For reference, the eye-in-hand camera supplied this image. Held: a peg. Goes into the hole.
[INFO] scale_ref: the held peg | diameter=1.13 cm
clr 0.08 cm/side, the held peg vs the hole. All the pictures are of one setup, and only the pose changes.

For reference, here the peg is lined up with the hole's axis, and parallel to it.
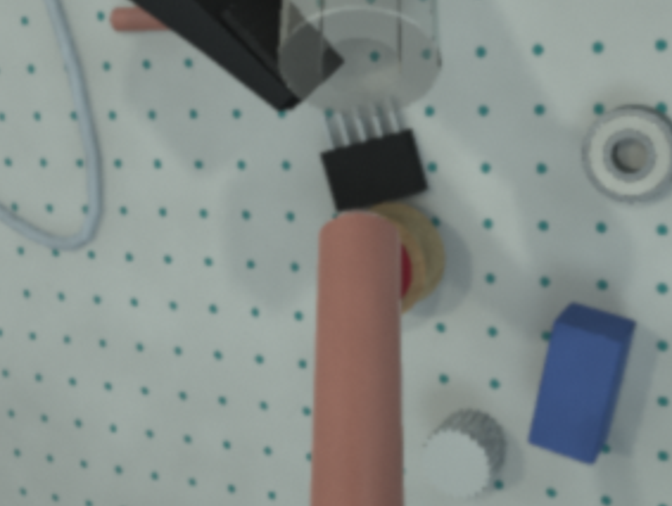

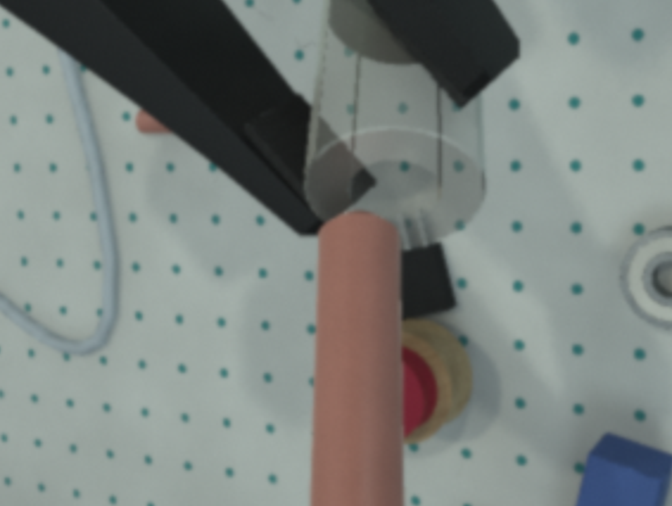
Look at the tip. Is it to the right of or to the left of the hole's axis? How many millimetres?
left, 4.8 mm

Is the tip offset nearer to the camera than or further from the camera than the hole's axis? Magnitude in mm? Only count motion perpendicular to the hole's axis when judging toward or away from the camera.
further, 3.9 mm

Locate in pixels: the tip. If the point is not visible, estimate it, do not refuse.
(358, 225)

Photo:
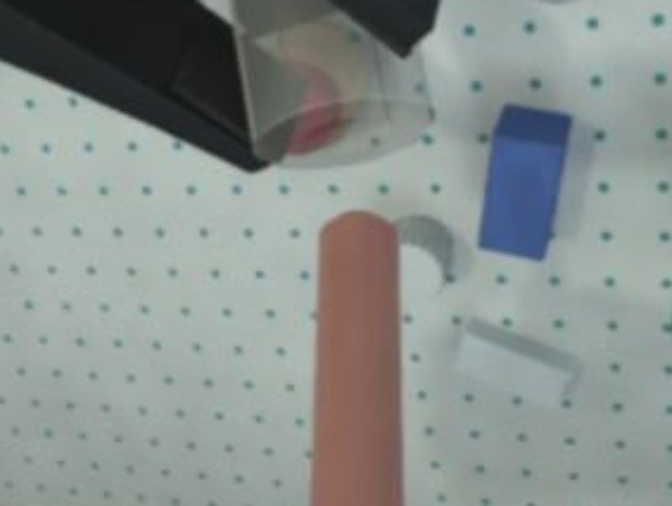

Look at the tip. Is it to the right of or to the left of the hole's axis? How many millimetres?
left, 0.4 mm

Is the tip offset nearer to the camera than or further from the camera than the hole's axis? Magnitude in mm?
further, 6.2 mm

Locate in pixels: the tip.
(358, 225)

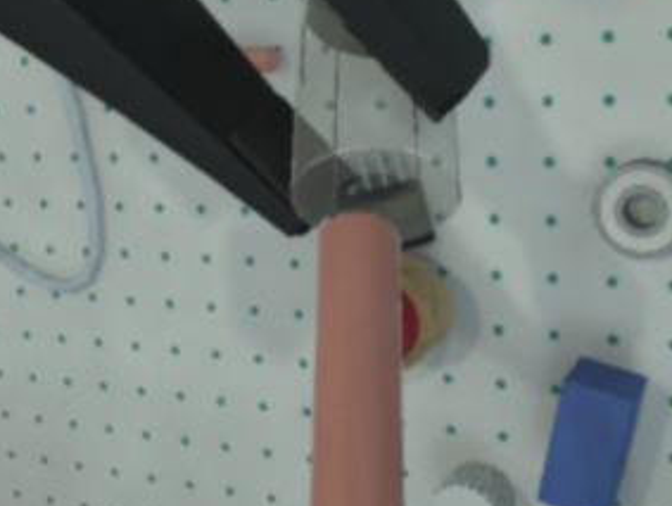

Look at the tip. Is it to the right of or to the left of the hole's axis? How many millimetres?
left, 2.5 mm

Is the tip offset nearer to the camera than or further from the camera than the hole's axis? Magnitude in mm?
nearer, 5.2 mm

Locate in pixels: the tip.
(358, 225)

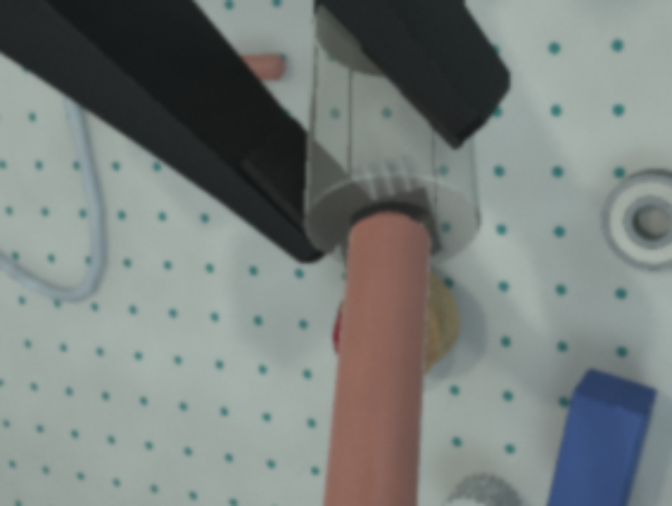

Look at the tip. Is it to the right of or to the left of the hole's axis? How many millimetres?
left, 0.2 mm

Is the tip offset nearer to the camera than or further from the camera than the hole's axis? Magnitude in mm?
nearer, 3.2 mm

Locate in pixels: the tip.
(391, 226)

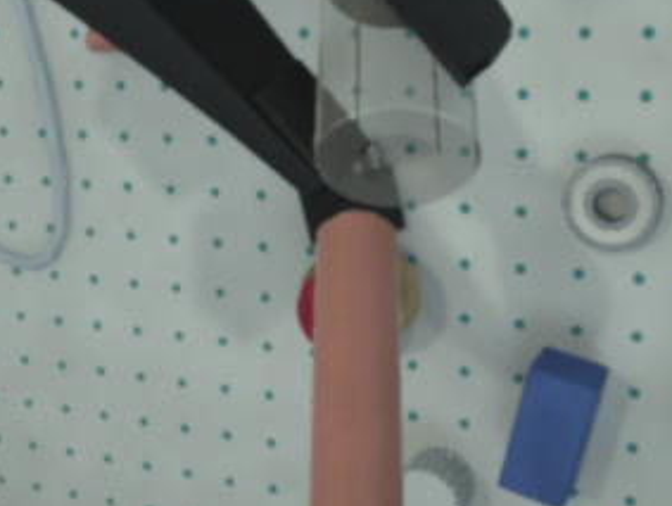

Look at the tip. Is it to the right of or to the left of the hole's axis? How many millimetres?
left, 6.0 mm

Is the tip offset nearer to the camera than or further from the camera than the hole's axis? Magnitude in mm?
nearer, 5.2 mm

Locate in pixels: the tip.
(357, 224)

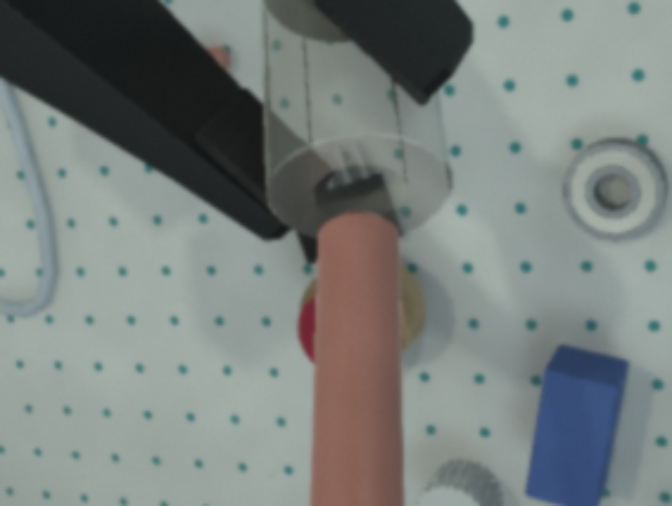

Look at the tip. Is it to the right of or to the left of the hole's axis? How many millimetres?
left, 0.6 mm

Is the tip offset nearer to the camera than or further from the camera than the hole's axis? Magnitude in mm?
further, 6.5 mm

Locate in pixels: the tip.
(358, 225)

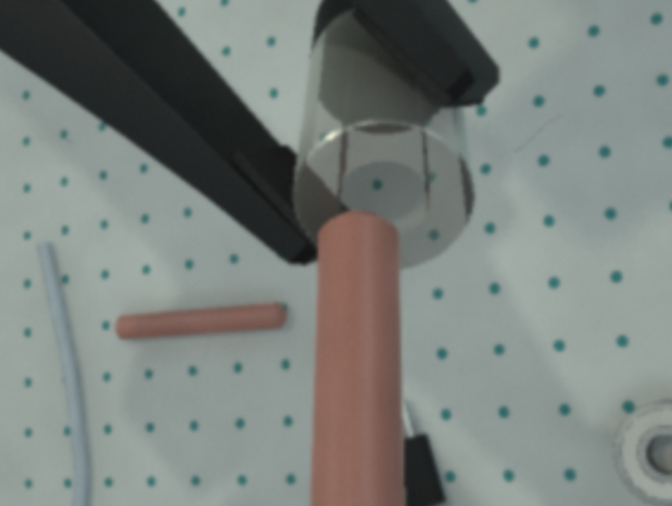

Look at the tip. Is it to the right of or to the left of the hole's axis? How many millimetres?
left, 3.4 mm

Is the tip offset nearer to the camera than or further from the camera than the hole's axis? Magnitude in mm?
further, 3.2 mm

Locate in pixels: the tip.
(358, 225)
